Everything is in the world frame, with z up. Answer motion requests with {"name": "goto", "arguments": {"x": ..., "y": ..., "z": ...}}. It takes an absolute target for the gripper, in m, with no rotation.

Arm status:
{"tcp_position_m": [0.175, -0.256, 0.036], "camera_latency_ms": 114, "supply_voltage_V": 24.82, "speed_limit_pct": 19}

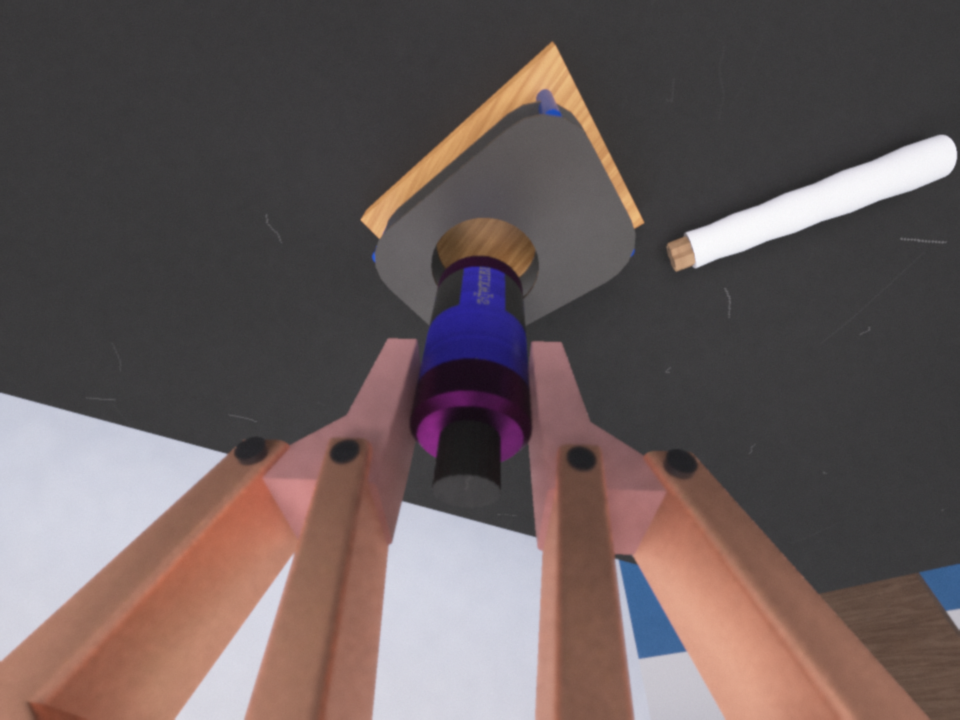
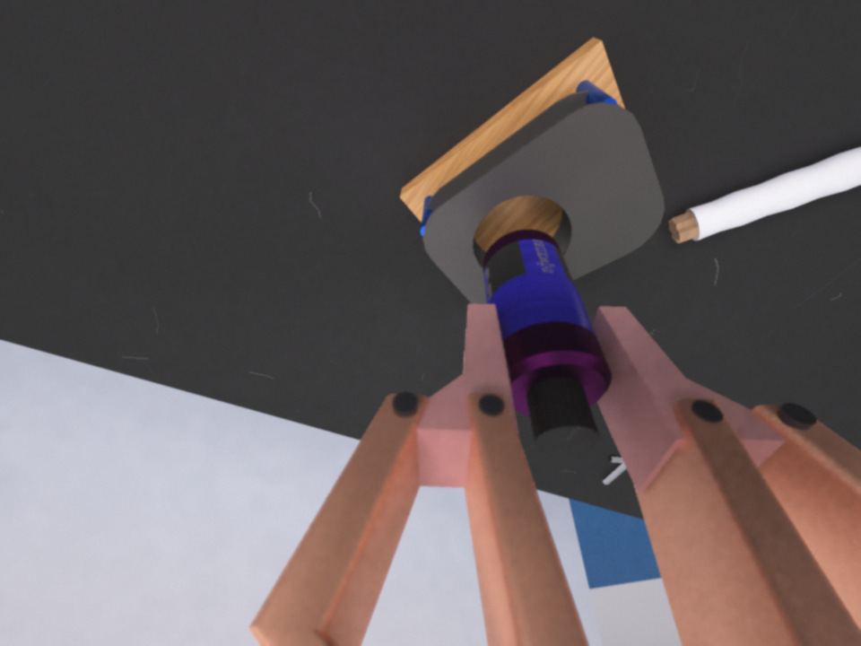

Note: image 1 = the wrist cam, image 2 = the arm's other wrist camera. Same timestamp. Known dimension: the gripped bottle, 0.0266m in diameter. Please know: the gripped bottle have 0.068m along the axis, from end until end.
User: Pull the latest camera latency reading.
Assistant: 114 ms
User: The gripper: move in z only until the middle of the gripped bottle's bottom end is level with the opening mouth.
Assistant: {"name": "goto", "arguments": {"x": 0.175, "y": -0.256, "z": 0.028}}
